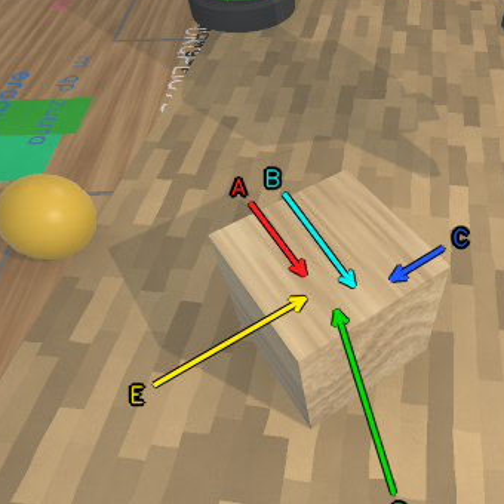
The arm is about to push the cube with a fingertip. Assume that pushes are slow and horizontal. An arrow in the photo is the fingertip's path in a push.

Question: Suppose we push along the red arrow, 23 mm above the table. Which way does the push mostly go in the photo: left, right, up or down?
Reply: down

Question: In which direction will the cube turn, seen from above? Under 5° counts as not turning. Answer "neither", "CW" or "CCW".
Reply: neither
